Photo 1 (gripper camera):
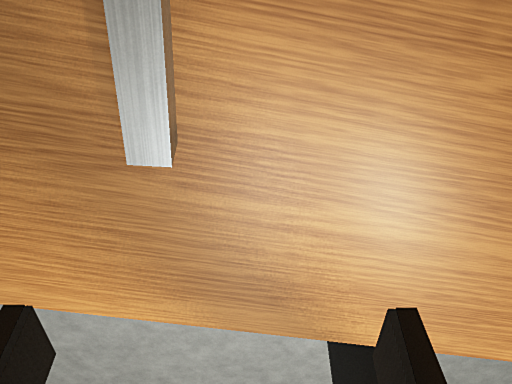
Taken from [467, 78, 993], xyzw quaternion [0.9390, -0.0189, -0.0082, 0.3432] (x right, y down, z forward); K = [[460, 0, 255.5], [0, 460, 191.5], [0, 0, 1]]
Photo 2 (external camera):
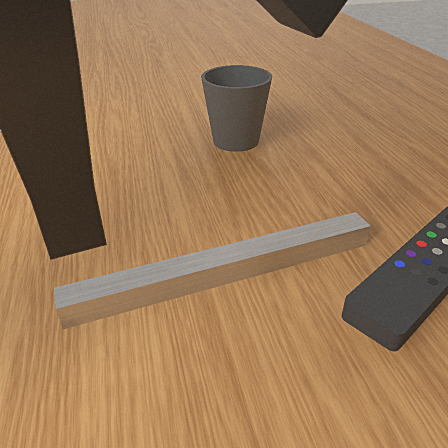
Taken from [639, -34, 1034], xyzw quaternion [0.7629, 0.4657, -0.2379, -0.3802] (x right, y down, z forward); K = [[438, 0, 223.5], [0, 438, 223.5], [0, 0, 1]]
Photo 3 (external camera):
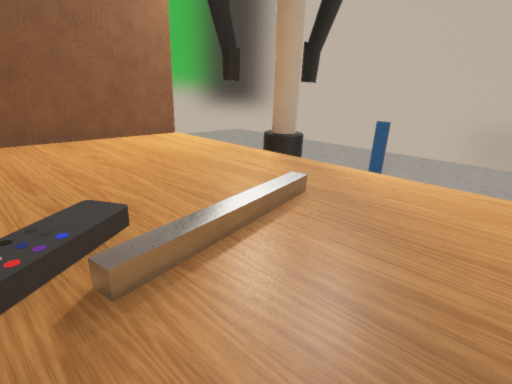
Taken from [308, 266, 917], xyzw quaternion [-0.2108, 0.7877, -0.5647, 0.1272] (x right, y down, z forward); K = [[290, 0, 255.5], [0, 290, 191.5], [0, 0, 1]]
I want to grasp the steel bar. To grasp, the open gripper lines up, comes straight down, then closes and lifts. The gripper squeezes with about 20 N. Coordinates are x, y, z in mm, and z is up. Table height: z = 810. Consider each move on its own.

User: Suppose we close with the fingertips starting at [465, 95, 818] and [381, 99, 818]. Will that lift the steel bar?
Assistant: Yes.

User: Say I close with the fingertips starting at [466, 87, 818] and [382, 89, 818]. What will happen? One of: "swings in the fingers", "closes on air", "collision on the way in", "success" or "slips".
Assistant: success
